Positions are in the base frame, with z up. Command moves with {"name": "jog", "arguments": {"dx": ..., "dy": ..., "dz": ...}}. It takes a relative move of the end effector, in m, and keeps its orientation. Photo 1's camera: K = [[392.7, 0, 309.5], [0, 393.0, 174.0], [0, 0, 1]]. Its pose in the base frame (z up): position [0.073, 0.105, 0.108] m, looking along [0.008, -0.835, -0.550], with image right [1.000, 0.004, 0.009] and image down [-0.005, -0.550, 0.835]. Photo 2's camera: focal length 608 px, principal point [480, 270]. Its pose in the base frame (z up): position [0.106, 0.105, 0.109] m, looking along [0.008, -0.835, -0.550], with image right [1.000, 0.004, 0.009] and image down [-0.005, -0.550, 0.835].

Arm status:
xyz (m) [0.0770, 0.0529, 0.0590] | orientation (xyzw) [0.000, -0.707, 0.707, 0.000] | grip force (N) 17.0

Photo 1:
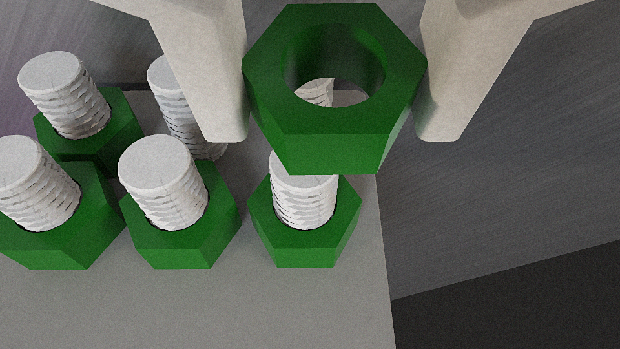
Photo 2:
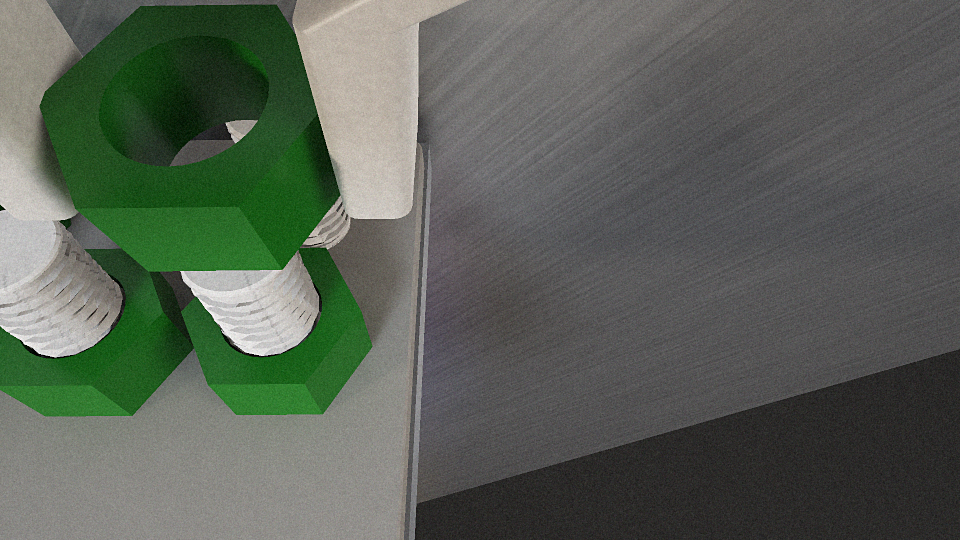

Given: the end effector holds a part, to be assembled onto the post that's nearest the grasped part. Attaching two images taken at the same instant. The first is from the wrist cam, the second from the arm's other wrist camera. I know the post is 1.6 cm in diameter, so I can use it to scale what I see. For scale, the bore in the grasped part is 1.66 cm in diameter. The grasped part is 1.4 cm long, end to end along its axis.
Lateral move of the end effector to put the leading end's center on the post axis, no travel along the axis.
{"name": "jog", "arguments": {"dx": -0.0050, "dy": 0.0000, "dz": 0.0001}}
